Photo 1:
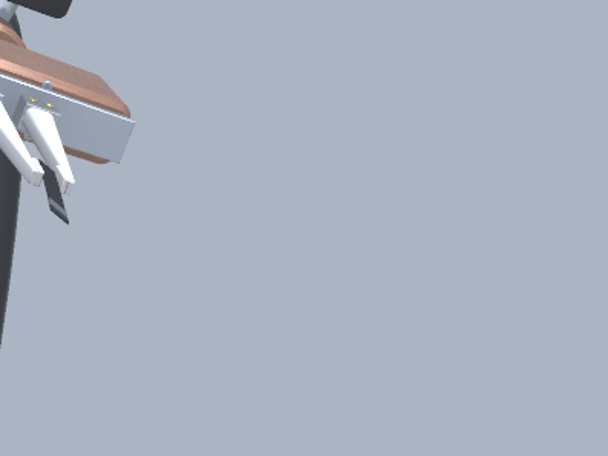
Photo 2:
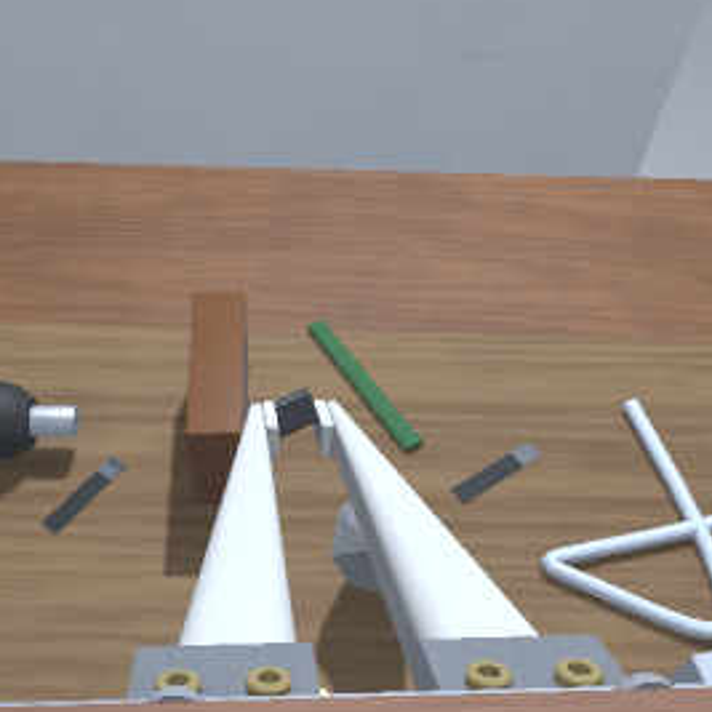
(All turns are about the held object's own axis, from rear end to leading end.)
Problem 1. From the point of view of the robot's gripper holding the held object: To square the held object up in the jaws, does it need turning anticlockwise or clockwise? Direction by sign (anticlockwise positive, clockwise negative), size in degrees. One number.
-24
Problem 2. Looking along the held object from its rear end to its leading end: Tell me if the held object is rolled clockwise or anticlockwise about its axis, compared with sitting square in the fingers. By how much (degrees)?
24° anticlockwise
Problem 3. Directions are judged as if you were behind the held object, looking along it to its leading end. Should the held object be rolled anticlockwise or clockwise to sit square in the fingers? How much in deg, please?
24° clockwise
